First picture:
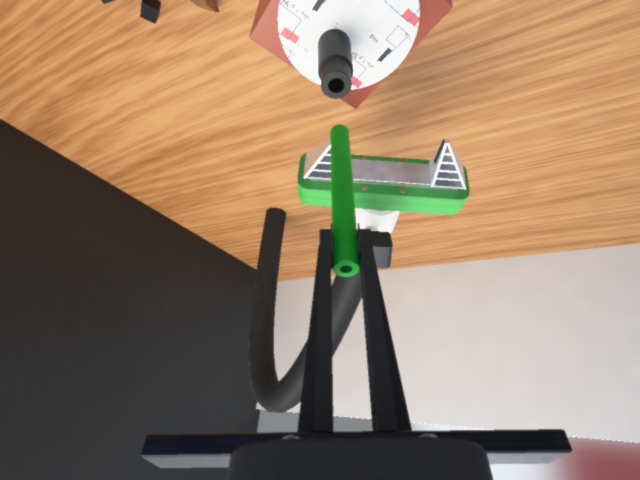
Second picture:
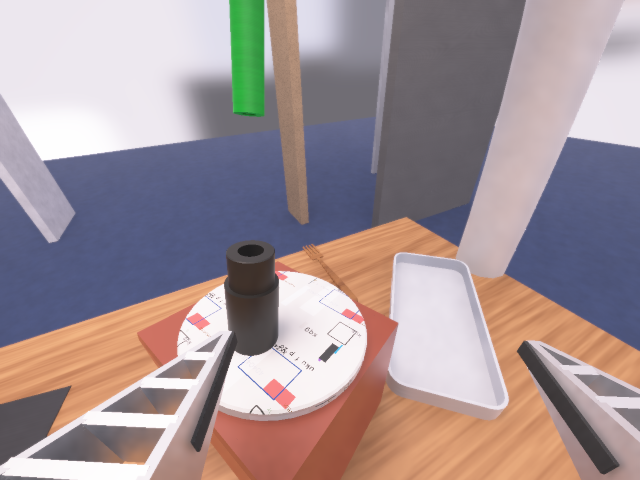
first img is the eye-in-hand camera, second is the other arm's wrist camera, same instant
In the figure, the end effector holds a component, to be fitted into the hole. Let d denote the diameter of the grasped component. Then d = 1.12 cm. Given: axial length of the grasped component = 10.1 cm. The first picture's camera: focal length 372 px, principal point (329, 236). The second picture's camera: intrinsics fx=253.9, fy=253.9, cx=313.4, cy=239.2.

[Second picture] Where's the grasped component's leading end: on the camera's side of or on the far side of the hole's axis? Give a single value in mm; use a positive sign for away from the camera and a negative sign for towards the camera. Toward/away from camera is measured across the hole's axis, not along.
5
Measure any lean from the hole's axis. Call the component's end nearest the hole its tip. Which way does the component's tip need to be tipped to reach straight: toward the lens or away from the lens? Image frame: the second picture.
Away from the lens, by 7°.
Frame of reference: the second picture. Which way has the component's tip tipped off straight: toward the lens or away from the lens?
Toward the lens, by 7°.
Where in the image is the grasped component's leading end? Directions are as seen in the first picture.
(339, 132)
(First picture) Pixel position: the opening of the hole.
(336, 85)
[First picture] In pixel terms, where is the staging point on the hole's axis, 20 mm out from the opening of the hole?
(337, 103)
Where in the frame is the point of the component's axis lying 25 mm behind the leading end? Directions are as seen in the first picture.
(340, 158)
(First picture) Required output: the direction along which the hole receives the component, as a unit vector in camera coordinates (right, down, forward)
[-0.02, -0.82, 0.57]
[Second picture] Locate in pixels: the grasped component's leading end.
(249, 114)
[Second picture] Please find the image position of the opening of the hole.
(250, 250)
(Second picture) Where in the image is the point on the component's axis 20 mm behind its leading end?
(247, 50)
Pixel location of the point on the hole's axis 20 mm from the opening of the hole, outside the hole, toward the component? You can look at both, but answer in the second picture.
(249, 207)
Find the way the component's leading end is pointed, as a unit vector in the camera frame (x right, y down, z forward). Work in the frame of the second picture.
[-0.06, 0.95, 0.32]
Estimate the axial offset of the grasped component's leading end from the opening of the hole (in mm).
54
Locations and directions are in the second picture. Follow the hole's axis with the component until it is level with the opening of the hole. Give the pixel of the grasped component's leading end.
(253, 245)
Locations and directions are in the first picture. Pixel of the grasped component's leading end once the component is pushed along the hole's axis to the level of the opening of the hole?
(336, 79)
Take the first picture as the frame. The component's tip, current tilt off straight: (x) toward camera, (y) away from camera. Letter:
y
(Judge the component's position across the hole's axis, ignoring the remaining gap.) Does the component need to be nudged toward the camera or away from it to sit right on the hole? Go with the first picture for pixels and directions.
Away from it
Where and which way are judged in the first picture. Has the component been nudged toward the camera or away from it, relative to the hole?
Toward it
